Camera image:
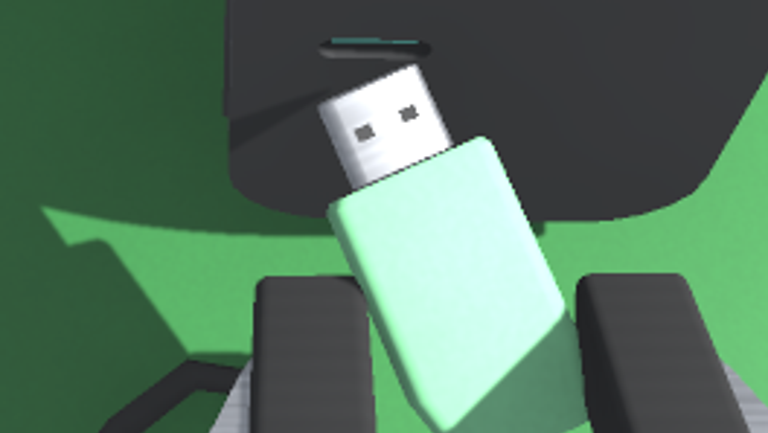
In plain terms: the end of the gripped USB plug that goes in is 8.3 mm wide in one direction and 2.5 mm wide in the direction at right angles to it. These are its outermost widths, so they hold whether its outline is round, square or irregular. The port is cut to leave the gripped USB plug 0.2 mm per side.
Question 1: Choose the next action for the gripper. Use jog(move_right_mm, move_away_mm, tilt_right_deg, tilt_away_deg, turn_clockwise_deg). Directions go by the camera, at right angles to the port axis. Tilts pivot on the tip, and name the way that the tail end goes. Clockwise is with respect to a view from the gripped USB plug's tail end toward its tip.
jog(0.8, 0.1, -22, -24, 3)

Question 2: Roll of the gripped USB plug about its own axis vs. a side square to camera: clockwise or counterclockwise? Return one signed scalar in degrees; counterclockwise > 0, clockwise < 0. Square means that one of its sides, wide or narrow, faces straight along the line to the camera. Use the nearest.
-8

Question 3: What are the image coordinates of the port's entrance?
(375, 49)

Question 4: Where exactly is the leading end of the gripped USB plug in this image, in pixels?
(366, 83)

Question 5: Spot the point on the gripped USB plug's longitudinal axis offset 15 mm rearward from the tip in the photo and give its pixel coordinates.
(450, 271)

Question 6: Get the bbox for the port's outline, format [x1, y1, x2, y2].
[318, 39, 431, 59]

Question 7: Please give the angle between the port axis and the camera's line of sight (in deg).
61

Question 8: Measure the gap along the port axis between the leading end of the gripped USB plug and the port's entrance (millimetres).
3.0

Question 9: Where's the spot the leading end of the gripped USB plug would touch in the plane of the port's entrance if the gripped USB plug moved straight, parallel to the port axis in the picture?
(365, 49)

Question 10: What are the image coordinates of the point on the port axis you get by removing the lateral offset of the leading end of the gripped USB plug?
(376, 84)
